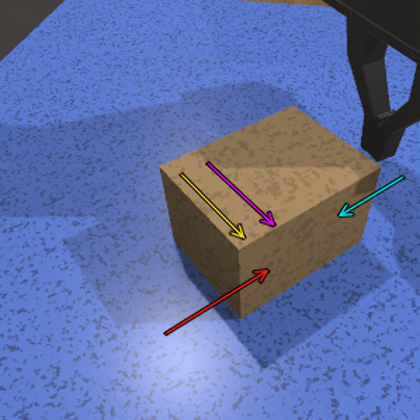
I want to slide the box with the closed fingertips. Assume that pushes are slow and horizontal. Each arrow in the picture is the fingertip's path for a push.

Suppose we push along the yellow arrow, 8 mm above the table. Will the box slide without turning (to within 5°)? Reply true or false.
false
